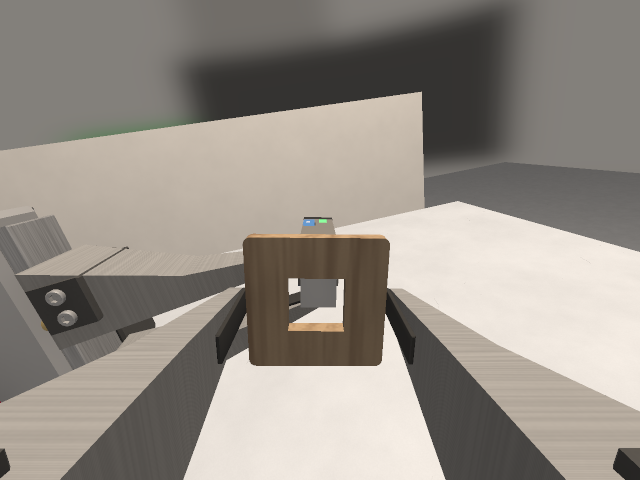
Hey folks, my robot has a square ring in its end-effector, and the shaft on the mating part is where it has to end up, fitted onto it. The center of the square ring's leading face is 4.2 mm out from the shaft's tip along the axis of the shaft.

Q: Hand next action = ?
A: It's lined up and straight, so push it straight on.

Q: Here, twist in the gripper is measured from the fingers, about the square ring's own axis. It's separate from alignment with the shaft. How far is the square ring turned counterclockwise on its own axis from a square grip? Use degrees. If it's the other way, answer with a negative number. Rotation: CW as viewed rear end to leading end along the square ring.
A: 0

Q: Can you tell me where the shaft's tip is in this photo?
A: (318, 290)

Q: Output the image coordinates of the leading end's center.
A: (316, 298)

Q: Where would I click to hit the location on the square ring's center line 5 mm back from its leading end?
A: (316, 304)

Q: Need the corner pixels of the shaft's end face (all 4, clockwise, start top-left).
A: (300, 273), (336, 274), (336, 307), (300, 307)

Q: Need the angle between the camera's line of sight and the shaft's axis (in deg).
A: 24

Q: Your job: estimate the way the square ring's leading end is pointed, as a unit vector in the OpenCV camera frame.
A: [-0.01, -0.25, 0.97]

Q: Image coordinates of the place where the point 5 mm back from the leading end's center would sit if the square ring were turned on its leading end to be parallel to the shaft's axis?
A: (316, 304)

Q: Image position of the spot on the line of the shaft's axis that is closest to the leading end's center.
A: (318, 295)

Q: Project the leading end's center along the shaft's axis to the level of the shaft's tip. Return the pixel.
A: (316, 293)
